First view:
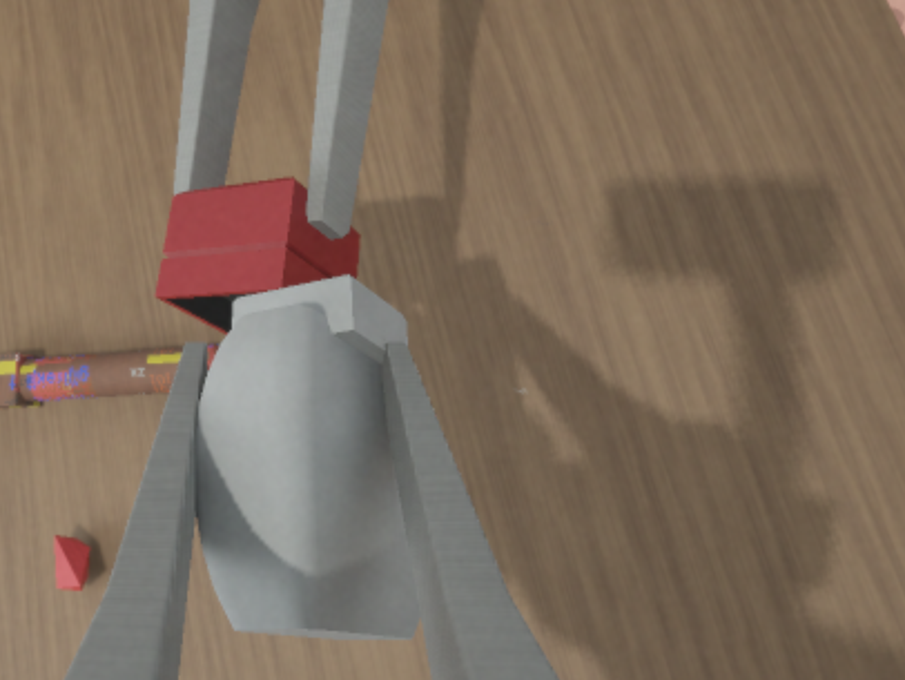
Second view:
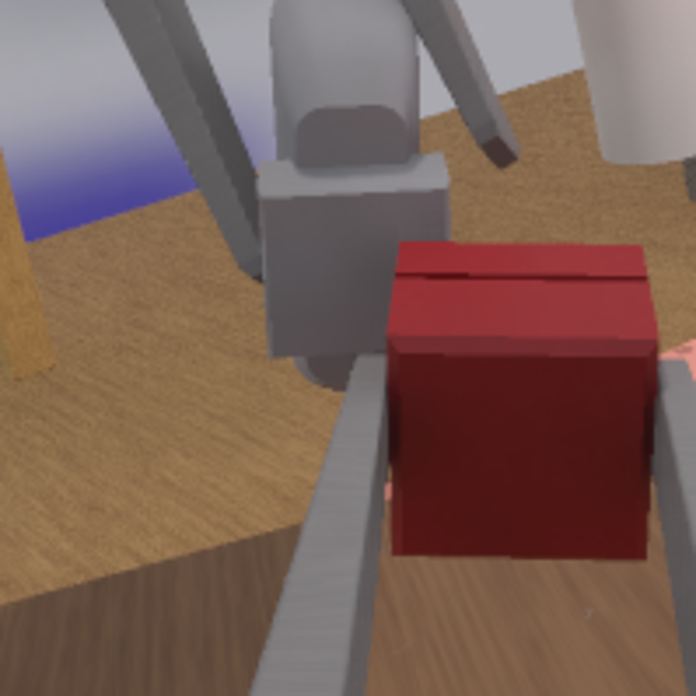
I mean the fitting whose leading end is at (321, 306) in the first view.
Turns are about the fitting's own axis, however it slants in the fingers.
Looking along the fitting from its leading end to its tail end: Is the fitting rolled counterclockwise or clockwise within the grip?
Clockwise
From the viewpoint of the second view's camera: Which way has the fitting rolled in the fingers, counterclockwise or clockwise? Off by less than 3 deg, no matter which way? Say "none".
Clockwise
